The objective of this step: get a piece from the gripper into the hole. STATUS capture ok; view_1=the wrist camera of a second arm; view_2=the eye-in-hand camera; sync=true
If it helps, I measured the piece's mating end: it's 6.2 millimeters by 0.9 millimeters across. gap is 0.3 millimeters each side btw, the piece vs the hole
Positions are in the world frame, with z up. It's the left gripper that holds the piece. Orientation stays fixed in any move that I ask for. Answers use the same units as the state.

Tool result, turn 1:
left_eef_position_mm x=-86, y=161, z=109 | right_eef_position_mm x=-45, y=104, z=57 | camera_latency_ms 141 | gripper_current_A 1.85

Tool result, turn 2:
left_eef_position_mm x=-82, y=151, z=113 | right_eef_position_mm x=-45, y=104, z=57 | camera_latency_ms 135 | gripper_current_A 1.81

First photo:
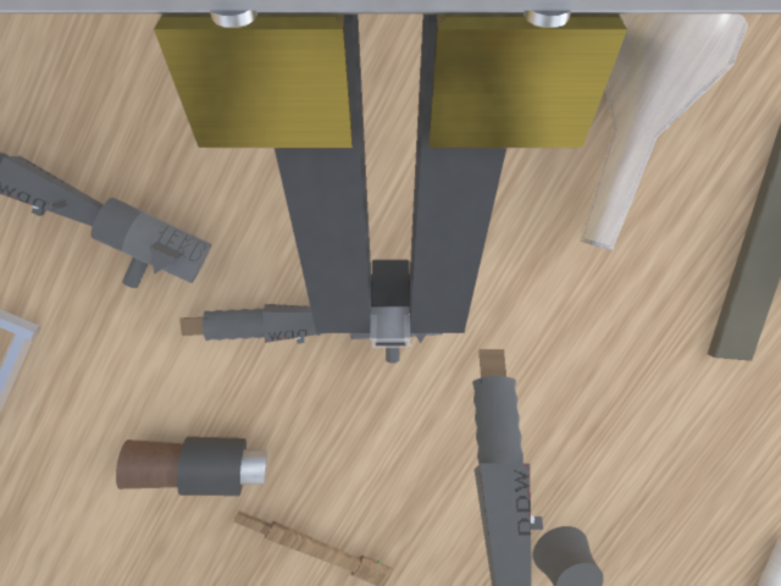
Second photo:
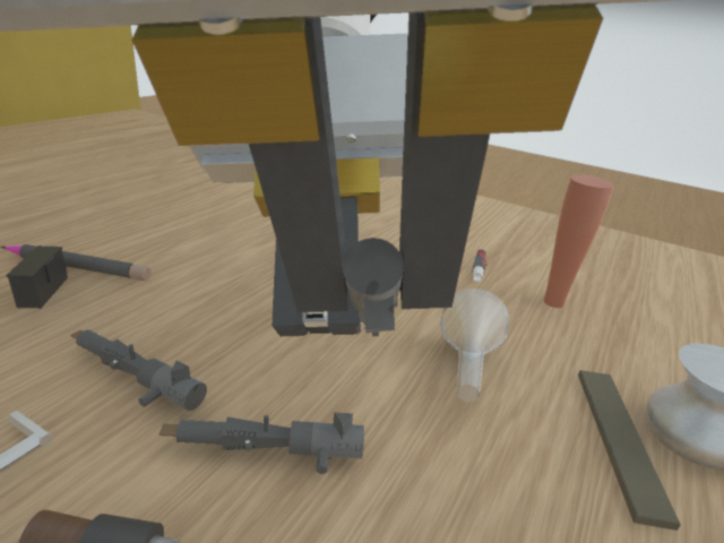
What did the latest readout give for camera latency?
135 ms
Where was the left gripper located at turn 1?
x=-86, y=161, z=109
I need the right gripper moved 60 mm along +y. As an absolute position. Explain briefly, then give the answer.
Now at x=-45, y=104, z=57
Move by x=0, y=60, z=0
x: -45 + 0 = -45
y: 104 + 60 = 164
z: 57 + 0 = 57
Answer: x=-45, y=164, z=57
